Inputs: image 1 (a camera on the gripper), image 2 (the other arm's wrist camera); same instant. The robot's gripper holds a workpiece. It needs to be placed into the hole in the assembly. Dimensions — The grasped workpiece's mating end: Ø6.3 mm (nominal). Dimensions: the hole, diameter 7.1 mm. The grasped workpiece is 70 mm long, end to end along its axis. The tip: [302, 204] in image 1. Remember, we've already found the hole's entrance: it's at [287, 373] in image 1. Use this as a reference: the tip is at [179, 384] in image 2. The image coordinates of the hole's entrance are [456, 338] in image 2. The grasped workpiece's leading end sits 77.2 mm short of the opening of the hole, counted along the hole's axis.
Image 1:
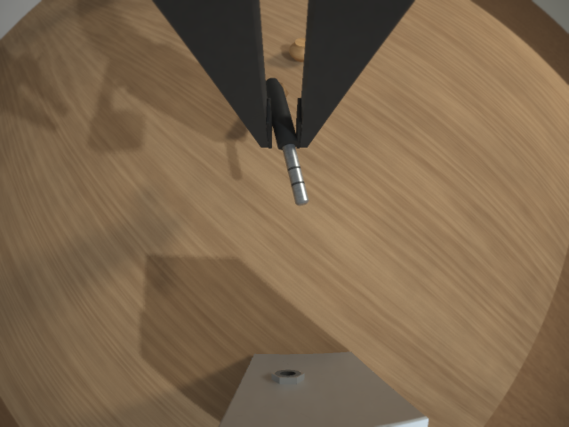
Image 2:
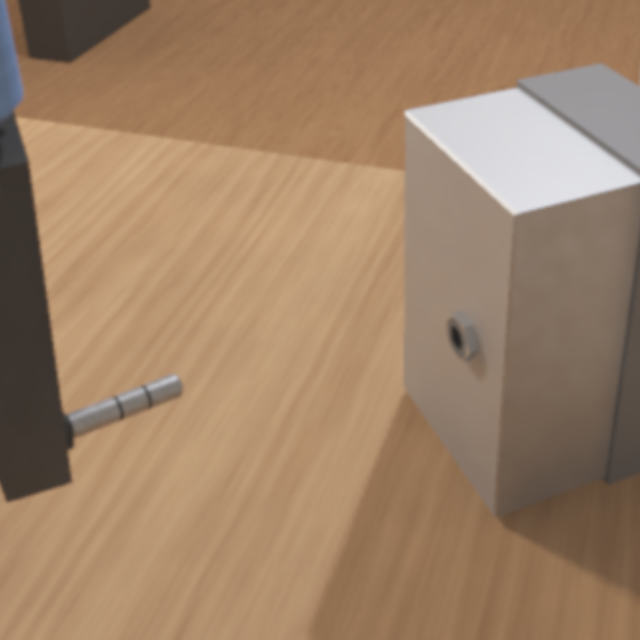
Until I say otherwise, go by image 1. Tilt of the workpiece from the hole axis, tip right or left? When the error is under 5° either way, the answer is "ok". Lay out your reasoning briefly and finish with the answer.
Tip at [302, 204]
50 mm back along its center line: [279, 111]
If it were straight, that would be at [300, 113]
The difference has a component of 20.8 px left
At about 1.94 px/mm, that's 20.8 / 1.94 = 10.7 mm
Its tail end leans asin(10.7 / 50) = 12° that way, so its tip points right
Answer: Right

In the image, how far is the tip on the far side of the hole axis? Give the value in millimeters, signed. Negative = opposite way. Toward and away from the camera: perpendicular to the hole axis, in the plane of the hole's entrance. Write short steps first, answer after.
Image 1: tip at [302, 204], hole at [287, 373]
Image 2: tip at [179, 384], hole at [456, 338]
Let g be the gap along the axis, d the offset away from image 1's camera, and s the offset to the right in image 1
s ≈ 6.9 mm
In image 1 it looks 71.9 mm out along the axis: 0.95 g + 0.3 d - 0.01 s = 71.9
In image 2 it looks -8.8 mm across the axis (down is positive): 0.71 d - 0.7 s = -8.8
Solving: g = 77.5 mm, d = -5.6 mm
Answer: -5.6

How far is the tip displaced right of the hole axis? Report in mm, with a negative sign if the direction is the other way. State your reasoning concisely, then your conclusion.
Tip at [302, 204], hole at [287, 373]
Gap along the axis ≈ 77.2 mm
Pushed straight in, it lands at [303, 377]
Its miss has a component of 15.8 px right
Scale that way ≈ 2.28 px/mm
Offset = 15.8 / 2.28 = 6.9 mm
Answer: 6.9

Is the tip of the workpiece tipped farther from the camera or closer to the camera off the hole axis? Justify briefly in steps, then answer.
If it were straight, the workpiece would be seen about 107° from end-on
It's seen about 102° from end-on
Its tail end leans 107 - 102 = 5° closer to the camera, so its tip points farther from the camera
Answer: Farther

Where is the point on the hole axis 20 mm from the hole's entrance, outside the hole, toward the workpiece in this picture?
[288, 331]

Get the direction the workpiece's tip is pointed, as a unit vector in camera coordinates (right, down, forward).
[0.22, 0.96, -0.19]

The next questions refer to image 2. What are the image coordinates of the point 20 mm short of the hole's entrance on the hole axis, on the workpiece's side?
[392, 357]

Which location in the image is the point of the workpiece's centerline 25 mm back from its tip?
[85, 420]

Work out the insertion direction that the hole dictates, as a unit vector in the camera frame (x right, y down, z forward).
[0.91, -0.21, 0.36]

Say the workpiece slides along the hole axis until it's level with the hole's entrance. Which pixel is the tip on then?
[446, 308]
